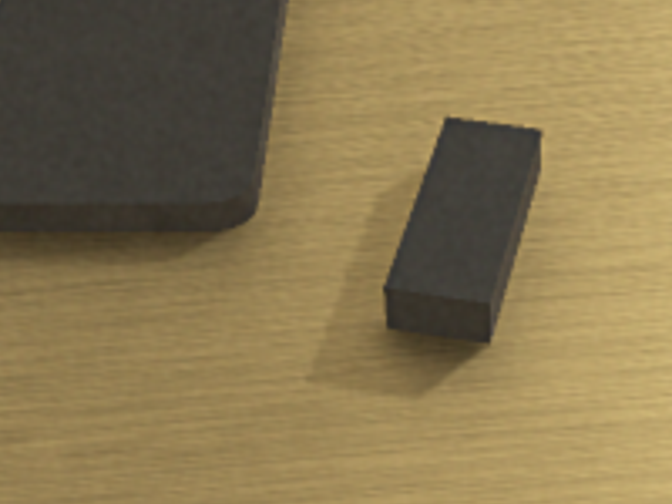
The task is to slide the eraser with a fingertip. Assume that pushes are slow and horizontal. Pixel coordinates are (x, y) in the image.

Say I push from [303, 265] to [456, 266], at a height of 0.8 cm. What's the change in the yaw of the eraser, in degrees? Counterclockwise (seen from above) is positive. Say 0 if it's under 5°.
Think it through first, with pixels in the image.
In the image, it goes mostly right.
The center of mass is at [467, 225]. Projected to the push's height, it's at [467, 220].
The push's line passes below the center of mass.
Pushing right, below the center of mass, turns it counterclockwise.
Answer: 28
